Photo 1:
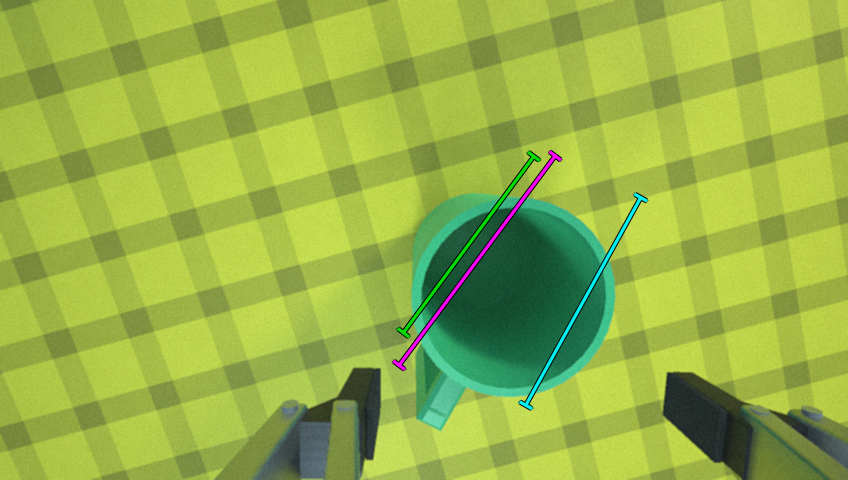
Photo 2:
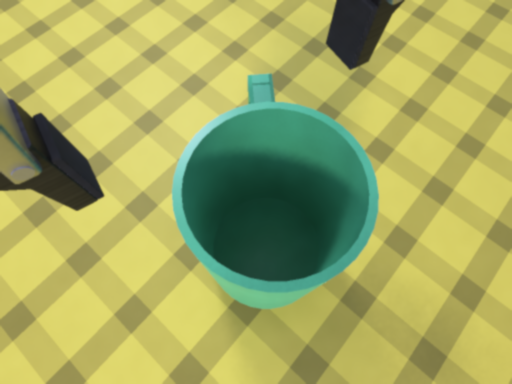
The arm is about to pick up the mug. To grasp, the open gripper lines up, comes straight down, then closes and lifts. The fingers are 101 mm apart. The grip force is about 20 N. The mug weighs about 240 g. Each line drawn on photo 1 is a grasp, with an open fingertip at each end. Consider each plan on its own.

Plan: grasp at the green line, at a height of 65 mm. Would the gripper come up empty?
No.

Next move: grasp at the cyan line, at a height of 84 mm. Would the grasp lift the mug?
No.
